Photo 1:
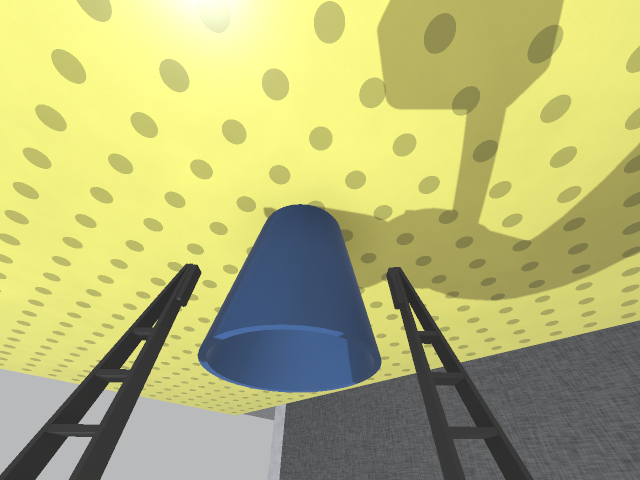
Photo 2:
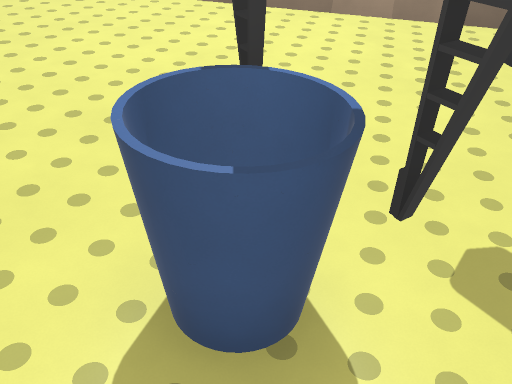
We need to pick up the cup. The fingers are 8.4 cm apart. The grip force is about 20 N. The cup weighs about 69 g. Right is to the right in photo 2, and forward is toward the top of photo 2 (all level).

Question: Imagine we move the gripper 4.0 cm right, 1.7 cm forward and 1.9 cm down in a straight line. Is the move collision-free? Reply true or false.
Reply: true
